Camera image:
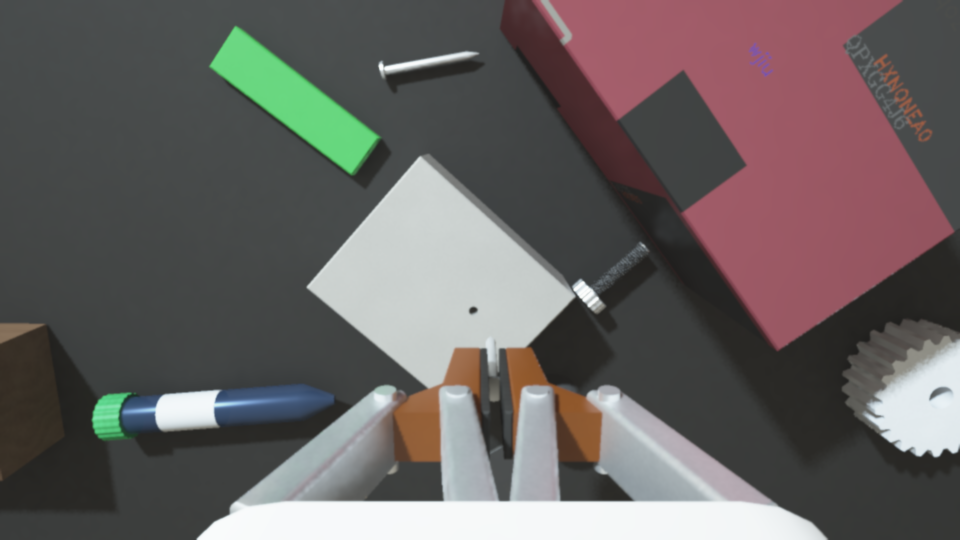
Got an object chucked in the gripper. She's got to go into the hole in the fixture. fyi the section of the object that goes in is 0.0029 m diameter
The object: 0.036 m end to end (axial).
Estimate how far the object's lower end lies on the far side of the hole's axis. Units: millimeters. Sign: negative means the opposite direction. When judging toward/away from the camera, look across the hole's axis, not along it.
2
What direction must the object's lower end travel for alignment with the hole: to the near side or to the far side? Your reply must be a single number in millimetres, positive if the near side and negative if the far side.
2
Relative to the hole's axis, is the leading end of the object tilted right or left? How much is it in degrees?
0 degrees
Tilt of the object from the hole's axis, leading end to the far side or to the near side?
Near side
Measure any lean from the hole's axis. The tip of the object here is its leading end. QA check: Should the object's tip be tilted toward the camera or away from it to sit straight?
The tip should be tilted 2° away from the camera.
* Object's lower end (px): (490, 337)
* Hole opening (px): (473, 311)
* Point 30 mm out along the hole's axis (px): (472, 340)
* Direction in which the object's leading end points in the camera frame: [0.00, -0.26, 0.97]
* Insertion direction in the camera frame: [0.00, -0.22, 0.97]
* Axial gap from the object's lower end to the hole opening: 21 mm
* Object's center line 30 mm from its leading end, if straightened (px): (492, 375)
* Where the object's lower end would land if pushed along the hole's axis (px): (489, 316)
